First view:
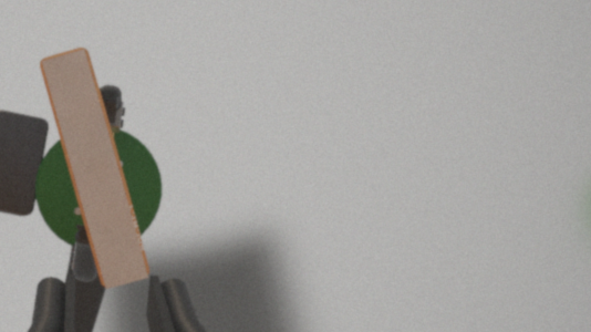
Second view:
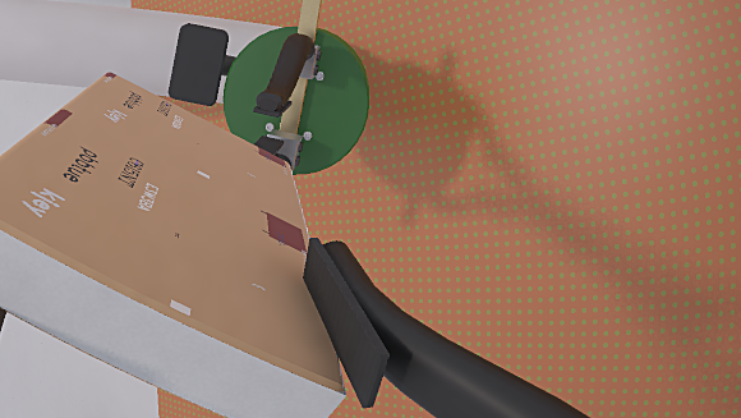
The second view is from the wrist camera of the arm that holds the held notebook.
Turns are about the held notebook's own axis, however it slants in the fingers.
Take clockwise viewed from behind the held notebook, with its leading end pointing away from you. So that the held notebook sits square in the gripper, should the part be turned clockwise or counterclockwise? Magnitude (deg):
24° counterclockwise
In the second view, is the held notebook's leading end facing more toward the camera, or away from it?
Away
